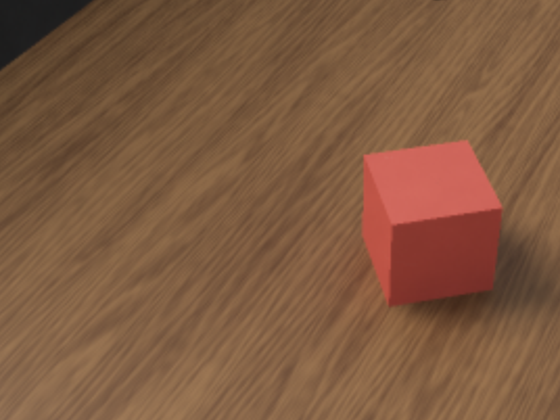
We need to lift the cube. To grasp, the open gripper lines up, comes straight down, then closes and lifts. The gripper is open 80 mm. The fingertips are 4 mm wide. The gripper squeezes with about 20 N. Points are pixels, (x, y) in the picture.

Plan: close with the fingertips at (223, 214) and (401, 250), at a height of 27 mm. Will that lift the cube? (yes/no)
no
